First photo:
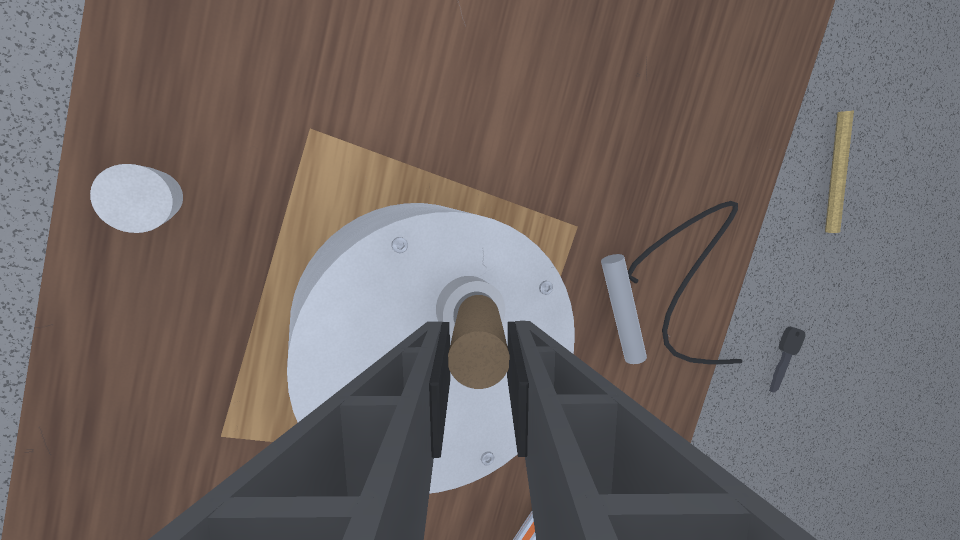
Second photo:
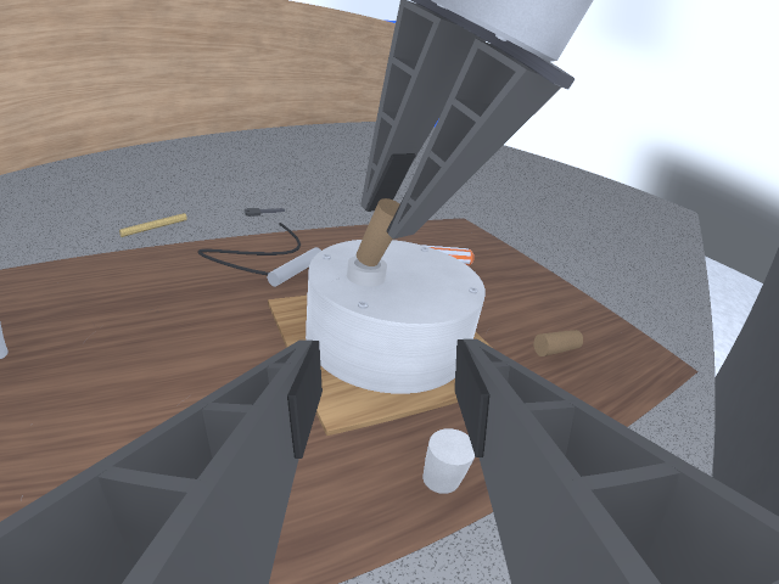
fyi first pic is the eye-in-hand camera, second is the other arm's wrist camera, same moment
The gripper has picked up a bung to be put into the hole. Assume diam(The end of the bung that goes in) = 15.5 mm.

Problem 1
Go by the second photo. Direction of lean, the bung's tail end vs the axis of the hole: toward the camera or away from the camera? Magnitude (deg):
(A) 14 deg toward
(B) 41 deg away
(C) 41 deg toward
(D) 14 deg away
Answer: A
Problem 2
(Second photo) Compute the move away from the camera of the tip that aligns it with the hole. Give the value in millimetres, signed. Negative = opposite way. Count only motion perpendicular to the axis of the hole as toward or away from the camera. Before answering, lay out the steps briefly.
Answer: The second photo: tip at (367, 258), hole at (367, 263)
The first photo: tip at (478, 314), hole at (474, 313)
Let g be the gap along the axis, d the offset away from the second photo's camera, and s the offset to the right in the second photo
s ≈ -0.5 mm
In the second photo it looks 3.2 mm out along the axis: 0.9 g + 0.43 d = 3.2
In the first photo it looks 1.1 mm out along the axis: 0.45 g + 0.89 d - 0.05 s = 1.1
Solving: g = 3.9 mm, d = -0.8 mm
Answer: 0.8
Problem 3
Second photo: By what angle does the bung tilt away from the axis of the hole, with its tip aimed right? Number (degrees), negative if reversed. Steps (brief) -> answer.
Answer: Tip at (367, 258)
30 mm back along its center line: (387, 218)
If it were straight, that would be at (373, 209)
The difference has a component of 14.6 px right
At about 1.82 px/mm, that's 14.6 / 1.82 = 8.0 mm
Its tail end leans asin(8.0 / 30) = 15° that way, so its tip points left
Answer: -15
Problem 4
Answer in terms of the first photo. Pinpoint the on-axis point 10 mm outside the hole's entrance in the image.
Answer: (485, 322)
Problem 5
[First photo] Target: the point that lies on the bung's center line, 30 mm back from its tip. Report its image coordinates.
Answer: (478, 349)
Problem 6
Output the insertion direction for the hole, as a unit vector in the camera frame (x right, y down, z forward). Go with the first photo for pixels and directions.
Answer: [-0.36, -0.20, 0.91]
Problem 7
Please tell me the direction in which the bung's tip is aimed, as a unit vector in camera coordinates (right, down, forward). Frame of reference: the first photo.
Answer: [-0.01, -0.23, 0.97]
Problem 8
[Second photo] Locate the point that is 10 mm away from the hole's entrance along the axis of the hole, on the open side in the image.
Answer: (369, 248)
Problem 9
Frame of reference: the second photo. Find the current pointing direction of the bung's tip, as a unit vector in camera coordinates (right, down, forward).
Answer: [-0.39, 0.67, 0.63]
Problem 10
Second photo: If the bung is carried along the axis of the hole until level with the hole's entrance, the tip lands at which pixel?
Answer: (366, 264)
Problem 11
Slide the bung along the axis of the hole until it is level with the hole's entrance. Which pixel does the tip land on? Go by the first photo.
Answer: (474, 311)
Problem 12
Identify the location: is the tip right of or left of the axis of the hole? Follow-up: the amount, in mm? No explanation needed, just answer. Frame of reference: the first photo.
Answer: Left, 0.1 mm
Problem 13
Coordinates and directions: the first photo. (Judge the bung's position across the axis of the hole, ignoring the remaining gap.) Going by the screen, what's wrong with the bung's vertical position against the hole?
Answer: It's high
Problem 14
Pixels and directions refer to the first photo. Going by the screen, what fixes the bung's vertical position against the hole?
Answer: Bring it lower
